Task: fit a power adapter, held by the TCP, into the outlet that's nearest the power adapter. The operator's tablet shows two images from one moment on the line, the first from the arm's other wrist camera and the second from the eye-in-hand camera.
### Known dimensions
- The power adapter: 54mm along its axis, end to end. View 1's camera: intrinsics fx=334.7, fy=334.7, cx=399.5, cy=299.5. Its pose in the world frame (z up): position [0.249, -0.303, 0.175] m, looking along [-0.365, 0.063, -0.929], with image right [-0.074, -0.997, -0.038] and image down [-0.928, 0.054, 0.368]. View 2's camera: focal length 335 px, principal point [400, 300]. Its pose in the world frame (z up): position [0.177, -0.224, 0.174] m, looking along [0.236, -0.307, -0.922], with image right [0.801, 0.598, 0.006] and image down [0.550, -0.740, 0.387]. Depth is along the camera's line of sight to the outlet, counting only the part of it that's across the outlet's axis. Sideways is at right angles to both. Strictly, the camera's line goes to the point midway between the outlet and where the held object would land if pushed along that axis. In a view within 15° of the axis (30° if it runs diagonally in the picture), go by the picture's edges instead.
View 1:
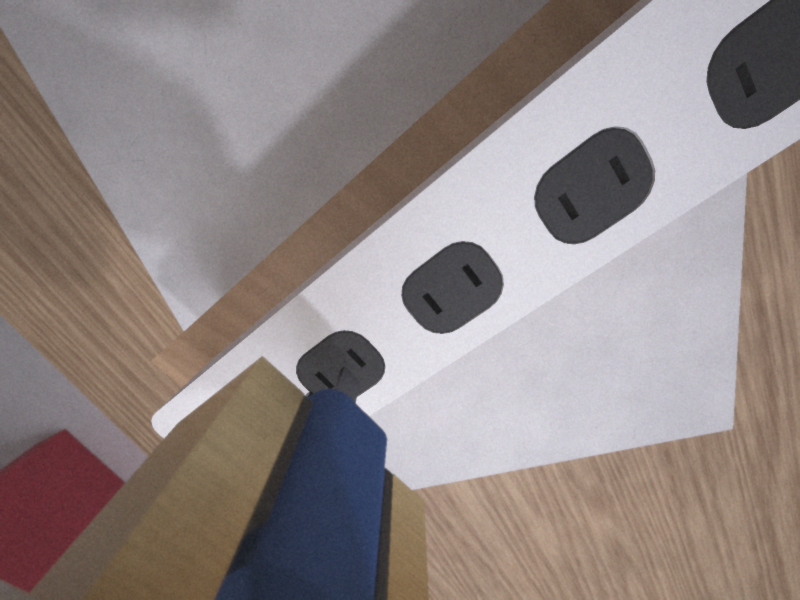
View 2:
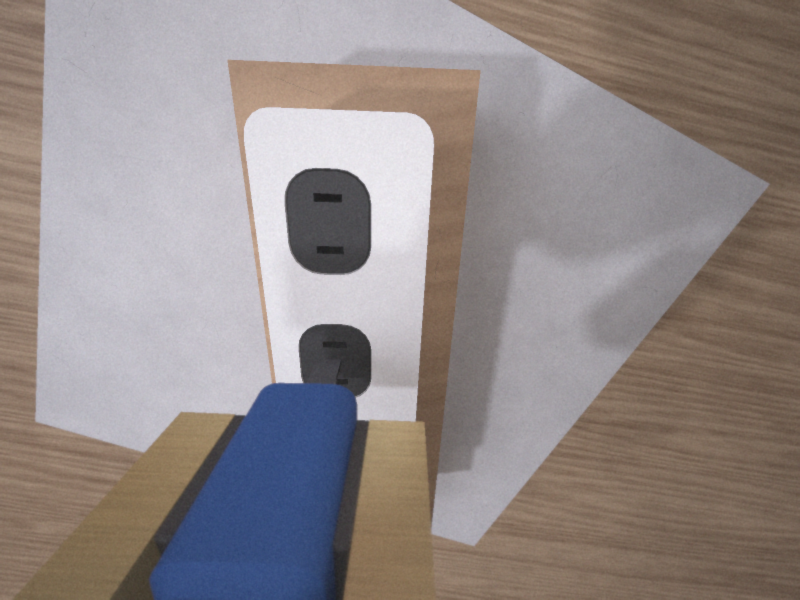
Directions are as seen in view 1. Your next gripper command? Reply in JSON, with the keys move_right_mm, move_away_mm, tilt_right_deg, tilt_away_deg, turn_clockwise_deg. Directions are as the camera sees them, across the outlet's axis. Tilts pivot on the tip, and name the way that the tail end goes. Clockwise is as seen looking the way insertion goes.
{"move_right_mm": 0.1, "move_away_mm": -0.1, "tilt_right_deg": 0, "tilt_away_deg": 0, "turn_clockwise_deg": 0}
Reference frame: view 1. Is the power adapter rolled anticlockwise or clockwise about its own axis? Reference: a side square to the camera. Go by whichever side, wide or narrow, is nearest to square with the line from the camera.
clockwise
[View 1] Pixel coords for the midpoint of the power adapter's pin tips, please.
[333, 387]
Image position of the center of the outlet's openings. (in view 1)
[340, 369]
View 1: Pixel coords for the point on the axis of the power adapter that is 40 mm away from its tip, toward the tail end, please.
[279, 540]
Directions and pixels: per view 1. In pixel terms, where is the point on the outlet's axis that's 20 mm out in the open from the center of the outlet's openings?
[323, 416]
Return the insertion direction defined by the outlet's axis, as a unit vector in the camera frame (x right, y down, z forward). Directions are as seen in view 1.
[0.04, -0.37, 0.93]
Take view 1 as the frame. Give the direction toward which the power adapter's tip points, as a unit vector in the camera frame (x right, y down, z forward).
[0.03, -0.37, 0.93]
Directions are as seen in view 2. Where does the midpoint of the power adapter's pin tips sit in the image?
[330, 380]
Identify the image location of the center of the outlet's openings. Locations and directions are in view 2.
[335, 363]
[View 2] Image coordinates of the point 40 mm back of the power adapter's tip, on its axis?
[282, 536]
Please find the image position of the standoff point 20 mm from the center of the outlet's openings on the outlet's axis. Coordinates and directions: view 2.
[321, 411]
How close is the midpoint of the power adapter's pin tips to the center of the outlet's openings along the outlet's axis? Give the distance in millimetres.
8.4 mm
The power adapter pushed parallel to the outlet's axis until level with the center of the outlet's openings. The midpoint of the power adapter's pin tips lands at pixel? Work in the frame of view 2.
[335, 363]
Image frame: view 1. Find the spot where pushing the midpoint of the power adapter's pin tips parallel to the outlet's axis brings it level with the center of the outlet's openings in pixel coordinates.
[339, 369]
